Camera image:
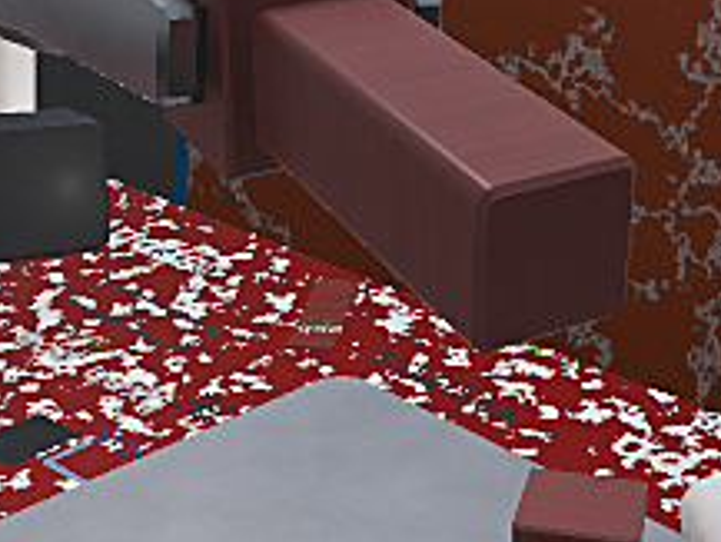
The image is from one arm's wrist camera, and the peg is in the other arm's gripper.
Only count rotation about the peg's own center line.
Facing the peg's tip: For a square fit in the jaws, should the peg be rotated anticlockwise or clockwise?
Clockwise
